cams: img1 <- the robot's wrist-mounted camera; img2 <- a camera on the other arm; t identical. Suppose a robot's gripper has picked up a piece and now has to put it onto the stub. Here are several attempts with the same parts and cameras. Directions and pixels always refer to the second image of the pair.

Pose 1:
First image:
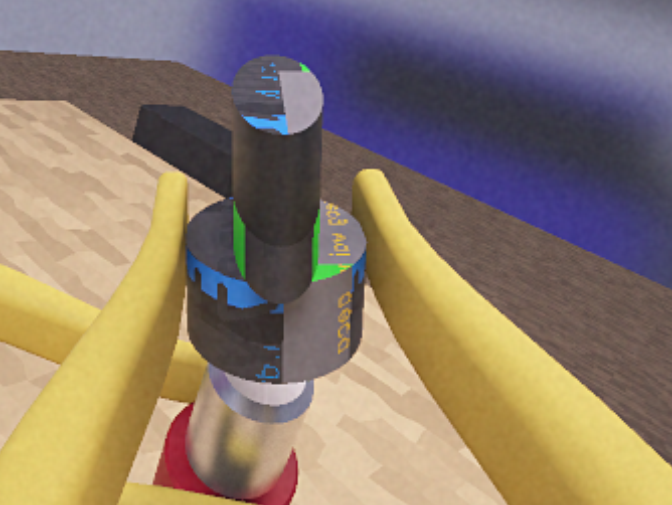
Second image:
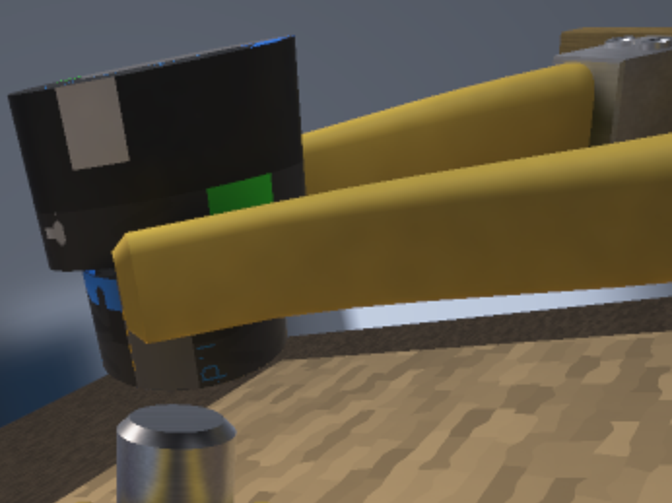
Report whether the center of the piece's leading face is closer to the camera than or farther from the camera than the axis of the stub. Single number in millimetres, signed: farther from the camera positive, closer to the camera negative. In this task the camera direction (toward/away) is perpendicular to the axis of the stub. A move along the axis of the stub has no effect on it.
-1
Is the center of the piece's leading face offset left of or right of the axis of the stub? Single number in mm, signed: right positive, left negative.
+2
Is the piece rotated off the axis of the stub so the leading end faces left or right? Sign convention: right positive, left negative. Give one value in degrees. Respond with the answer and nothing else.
+9

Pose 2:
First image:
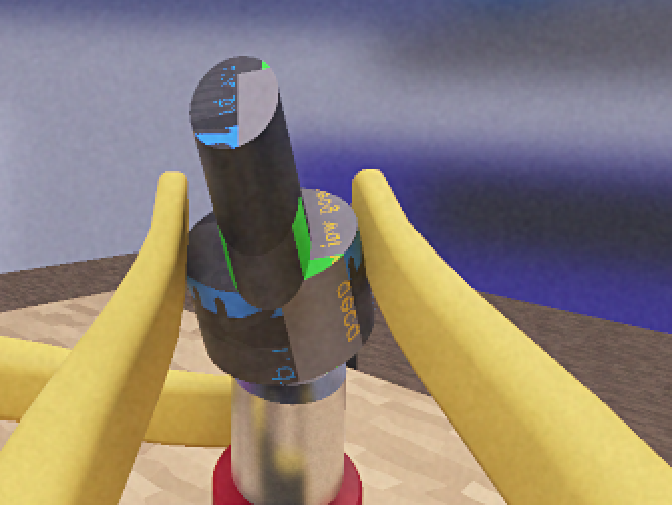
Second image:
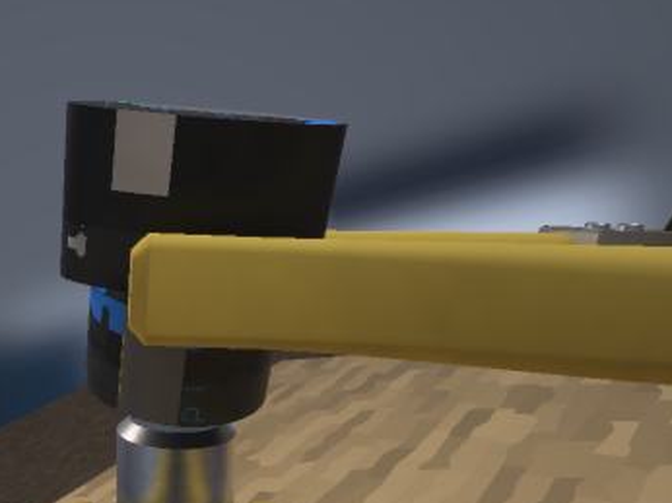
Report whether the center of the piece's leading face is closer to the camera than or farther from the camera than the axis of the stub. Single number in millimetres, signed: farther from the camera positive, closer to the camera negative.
0
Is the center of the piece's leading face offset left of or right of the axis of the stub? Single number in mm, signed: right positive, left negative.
0
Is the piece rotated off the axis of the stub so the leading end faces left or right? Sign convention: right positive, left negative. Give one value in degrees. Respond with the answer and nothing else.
-5

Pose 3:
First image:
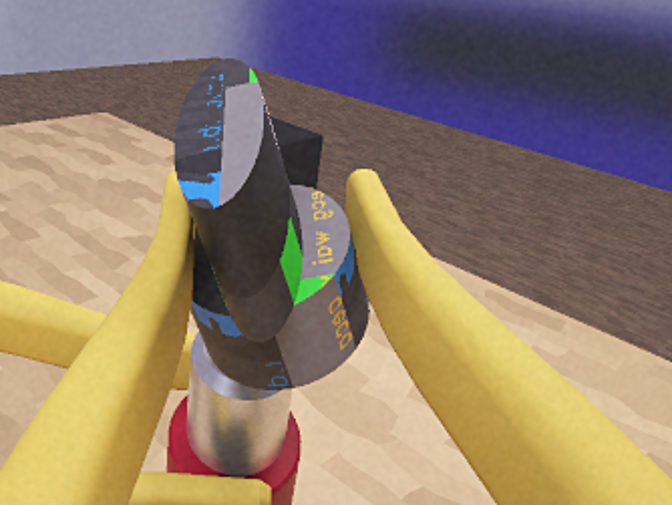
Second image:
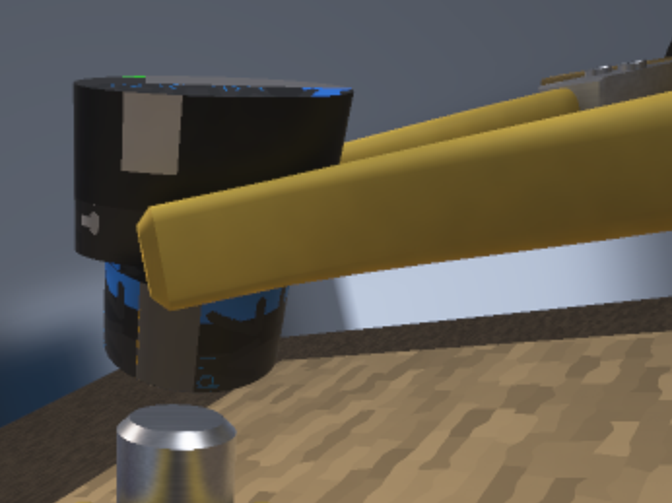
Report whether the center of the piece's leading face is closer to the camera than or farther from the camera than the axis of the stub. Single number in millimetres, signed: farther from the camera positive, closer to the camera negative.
+6
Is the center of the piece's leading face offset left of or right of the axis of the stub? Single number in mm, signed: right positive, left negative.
+2
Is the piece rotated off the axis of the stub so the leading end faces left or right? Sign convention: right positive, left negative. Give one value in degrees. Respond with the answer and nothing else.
-3

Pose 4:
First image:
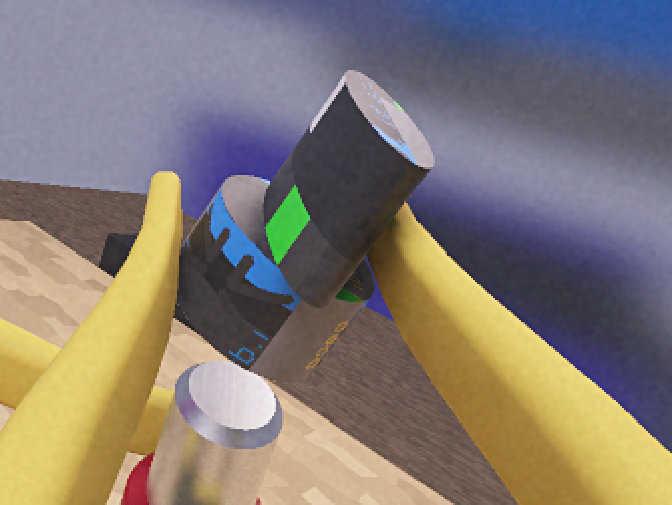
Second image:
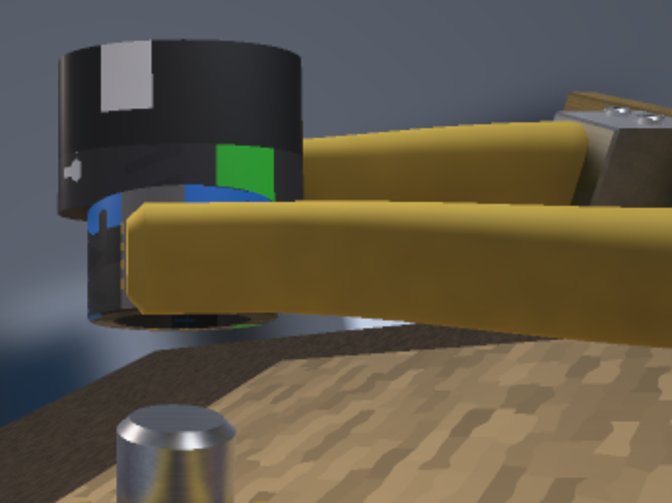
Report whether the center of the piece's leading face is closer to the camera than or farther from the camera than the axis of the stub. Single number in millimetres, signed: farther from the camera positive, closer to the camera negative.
-2
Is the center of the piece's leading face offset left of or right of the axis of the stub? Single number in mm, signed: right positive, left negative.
0
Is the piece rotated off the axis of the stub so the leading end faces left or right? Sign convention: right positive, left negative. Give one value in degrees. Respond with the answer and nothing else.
+1

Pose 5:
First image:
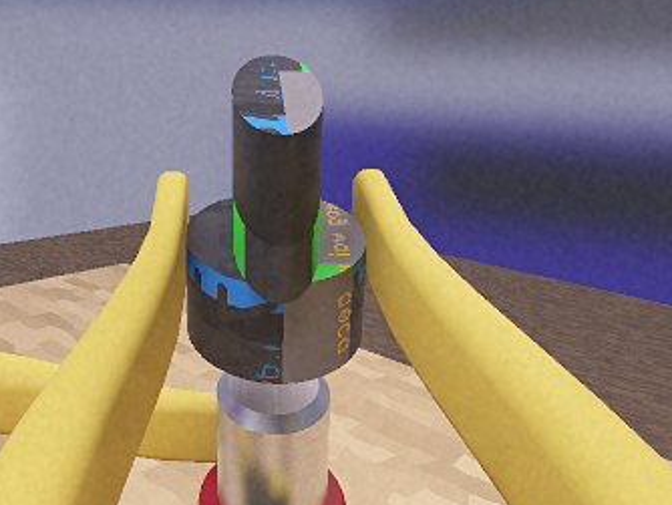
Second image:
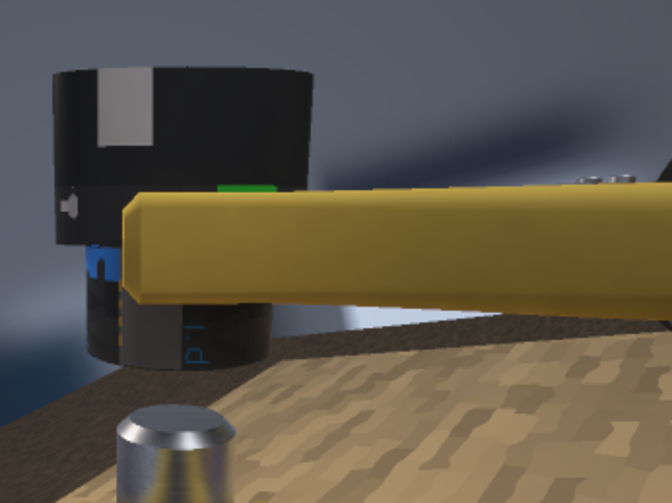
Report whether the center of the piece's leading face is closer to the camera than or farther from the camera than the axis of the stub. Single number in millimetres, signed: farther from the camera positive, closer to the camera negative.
0
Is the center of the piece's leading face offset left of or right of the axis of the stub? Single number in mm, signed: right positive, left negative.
0
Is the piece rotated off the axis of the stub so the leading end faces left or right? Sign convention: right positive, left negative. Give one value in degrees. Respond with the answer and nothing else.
0
